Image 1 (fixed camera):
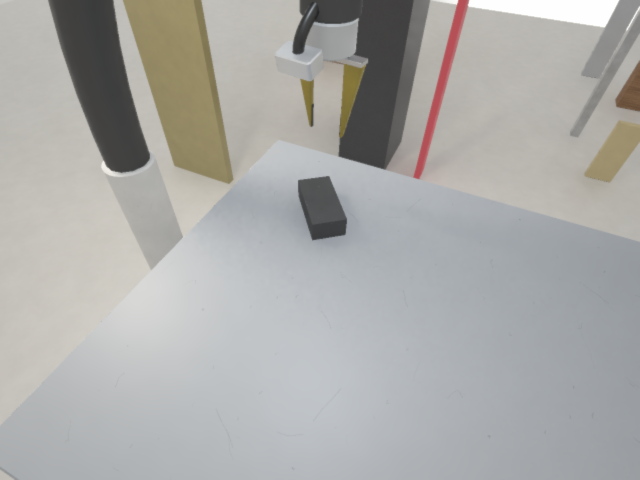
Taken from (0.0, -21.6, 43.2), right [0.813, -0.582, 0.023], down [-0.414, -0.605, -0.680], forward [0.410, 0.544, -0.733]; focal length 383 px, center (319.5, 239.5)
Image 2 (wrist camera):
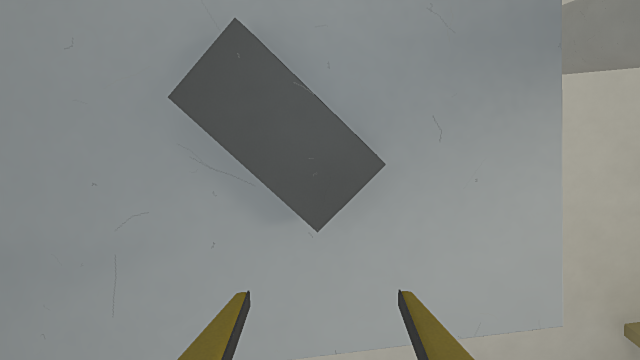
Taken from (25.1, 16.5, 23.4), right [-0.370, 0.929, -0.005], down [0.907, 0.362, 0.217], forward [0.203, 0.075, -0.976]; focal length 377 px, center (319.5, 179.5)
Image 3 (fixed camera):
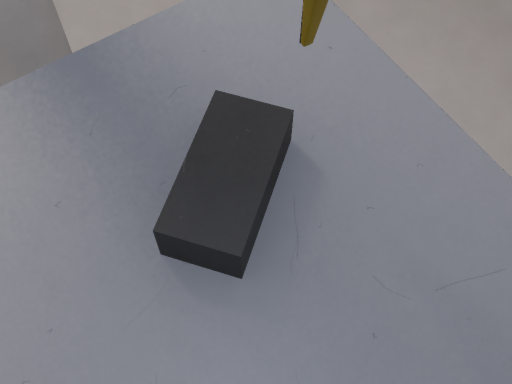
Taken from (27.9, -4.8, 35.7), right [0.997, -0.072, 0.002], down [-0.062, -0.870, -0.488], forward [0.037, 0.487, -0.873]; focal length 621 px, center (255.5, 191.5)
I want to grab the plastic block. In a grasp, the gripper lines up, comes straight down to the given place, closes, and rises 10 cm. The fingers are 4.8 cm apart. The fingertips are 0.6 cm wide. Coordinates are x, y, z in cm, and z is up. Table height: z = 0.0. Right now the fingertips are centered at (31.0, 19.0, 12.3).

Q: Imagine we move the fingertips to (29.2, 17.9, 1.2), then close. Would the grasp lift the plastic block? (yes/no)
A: no

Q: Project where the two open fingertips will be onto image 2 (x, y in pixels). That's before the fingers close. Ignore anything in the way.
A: (277, 169) and (357, 168)

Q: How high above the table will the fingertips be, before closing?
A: 1.2 cm

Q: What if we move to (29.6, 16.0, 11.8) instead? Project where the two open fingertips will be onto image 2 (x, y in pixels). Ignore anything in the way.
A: (180, 223) and (327, 222)

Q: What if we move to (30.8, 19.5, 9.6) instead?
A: (277, 262) and (398, 261)

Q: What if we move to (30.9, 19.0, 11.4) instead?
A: (255, 284) and (394, 282)

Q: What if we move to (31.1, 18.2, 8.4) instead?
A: (249, 247) and (362, 246)
